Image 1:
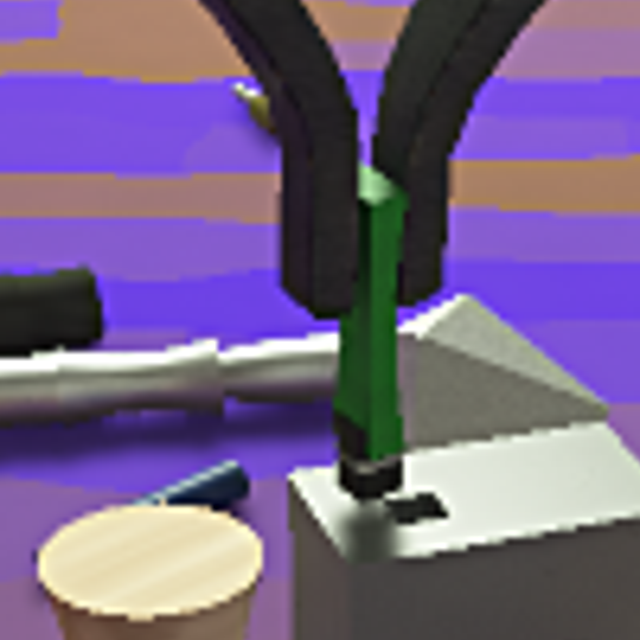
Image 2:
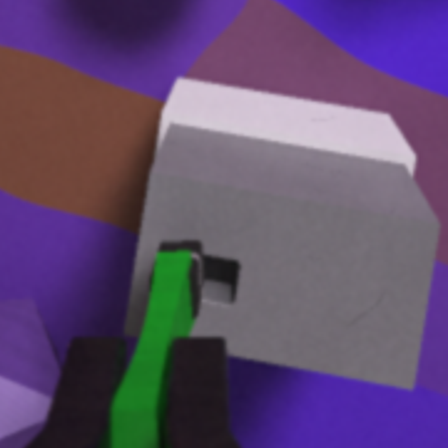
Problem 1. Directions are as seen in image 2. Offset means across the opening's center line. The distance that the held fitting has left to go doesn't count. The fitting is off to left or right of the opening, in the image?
Left
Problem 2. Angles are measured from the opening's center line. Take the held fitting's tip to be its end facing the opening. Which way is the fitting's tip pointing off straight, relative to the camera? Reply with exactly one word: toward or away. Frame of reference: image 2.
toward
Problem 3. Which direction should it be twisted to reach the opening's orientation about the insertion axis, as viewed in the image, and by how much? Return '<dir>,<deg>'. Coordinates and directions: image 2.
clockwise,14
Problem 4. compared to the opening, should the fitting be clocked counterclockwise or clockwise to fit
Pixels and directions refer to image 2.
clockwise
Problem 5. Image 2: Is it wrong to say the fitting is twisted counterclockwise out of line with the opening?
No
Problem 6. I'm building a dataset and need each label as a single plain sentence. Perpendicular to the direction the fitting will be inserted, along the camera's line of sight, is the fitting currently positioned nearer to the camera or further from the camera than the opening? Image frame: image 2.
It is positioned nearer to the camera.
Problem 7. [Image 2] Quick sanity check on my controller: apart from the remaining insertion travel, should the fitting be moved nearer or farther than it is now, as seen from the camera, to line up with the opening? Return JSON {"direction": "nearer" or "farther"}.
{"direction": "farther"}
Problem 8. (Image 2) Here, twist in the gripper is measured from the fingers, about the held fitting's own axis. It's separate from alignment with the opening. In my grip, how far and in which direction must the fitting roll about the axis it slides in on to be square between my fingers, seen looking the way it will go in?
5° clockwise
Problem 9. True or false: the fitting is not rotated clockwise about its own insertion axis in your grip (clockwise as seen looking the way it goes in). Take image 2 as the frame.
True
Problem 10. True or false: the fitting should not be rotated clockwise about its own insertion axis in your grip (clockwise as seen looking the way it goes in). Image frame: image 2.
False
